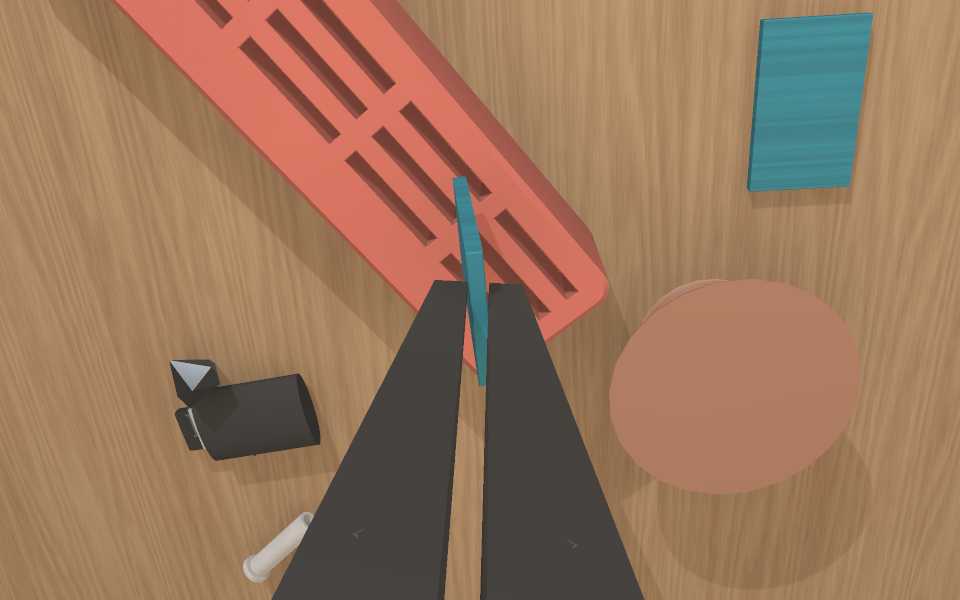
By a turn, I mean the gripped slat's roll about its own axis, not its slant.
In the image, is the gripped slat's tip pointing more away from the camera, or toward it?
away
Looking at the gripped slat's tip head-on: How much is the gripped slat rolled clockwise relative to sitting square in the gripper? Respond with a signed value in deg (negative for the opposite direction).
+8
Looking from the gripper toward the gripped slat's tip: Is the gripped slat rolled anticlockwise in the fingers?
yes
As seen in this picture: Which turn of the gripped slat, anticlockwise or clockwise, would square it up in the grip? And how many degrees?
8° clockwise
